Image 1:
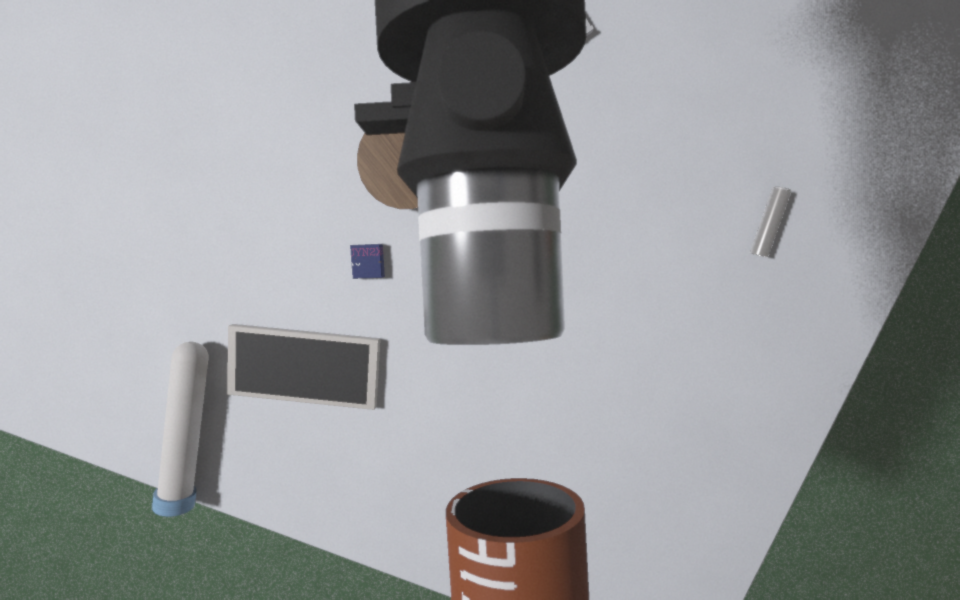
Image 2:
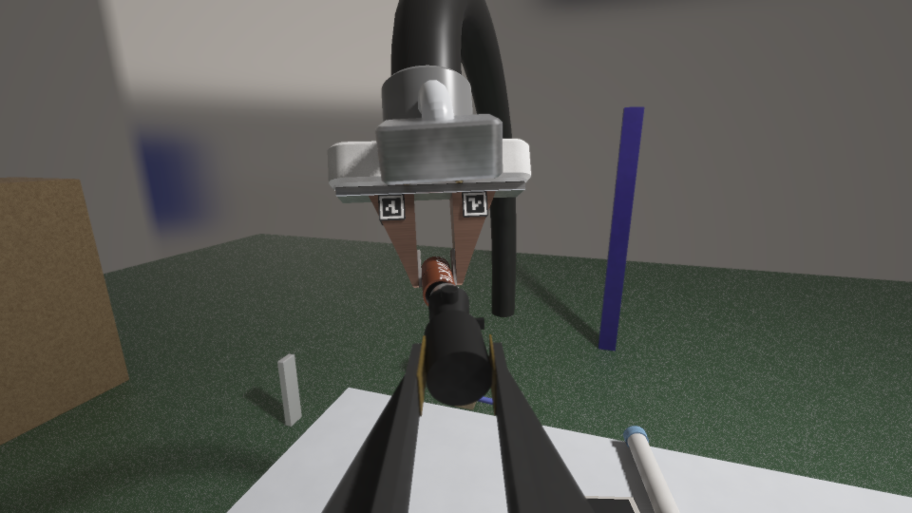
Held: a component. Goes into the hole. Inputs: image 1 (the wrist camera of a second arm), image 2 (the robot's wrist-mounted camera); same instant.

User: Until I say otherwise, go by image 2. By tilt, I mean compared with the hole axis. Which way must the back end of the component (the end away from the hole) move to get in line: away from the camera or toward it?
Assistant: Toward it
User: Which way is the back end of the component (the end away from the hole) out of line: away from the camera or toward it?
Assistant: Away from the camera
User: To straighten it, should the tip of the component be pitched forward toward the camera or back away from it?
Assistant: The tip should be pitched back away from the camera.
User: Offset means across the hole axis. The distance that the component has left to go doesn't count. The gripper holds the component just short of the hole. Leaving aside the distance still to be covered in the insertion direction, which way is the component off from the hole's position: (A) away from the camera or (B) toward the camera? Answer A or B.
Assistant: B
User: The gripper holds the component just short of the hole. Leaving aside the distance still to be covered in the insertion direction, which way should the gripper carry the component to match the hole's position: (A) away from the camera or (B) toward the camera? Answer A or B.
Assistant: A
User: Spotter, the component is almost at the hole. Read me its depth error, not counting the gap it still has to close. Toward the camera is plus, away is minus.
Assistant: +11.5 mm
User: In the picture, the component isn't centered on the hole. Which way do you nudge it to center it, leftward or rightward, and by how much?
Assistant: Leftward, 3.0 mm
